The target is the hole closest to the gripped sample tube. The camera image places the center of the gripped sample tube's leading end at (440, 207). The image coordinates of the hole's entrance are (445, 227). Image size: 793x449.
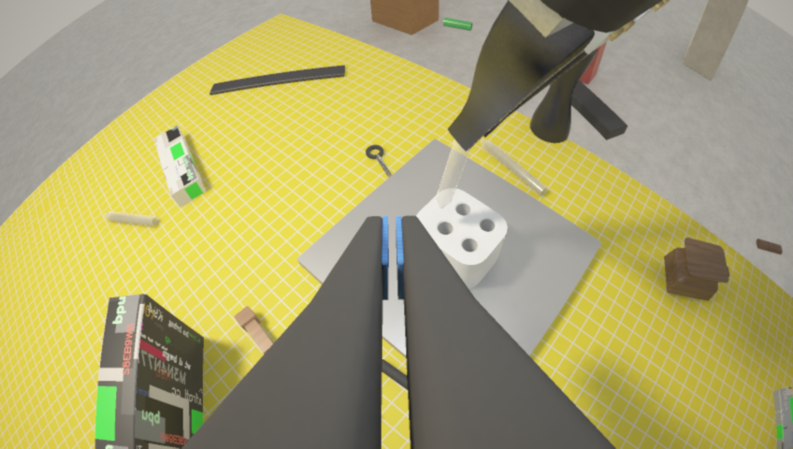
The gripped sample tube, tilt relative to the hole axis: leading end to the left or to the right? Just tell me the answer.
left
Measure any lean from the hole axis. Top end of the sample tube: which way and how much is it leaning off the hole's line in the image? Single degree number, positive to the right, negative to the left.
10°
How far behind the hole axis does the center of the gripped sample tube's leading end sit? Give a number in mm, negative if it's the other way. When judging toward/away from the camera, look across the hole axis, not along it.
2
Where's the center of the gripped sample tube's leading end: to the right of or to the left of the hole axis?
left
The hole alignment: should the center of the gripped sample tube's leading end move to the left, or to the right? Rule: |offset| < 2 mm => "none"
right
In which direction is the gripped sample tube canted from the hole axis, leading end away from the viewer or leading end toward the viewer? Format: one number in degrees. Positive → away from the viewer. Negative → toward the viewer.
-7
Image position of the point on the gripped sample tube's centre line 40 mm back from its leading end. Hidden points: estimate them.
(458, 155)
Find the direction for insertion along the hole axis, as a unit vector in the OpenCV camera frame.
[0.04, 0.56, 0.83]
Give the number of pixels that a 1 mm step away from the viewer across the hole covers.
1.4
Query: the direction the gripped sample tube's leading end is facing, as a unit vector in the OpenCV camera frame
[-0.15, 0.62, 0.77]
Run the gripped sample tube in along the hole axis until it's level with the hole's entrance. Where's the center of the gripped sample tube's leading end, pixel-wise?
(439, 223)
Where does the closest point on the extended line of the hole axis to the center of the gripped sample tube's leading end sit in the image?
(447, 211)
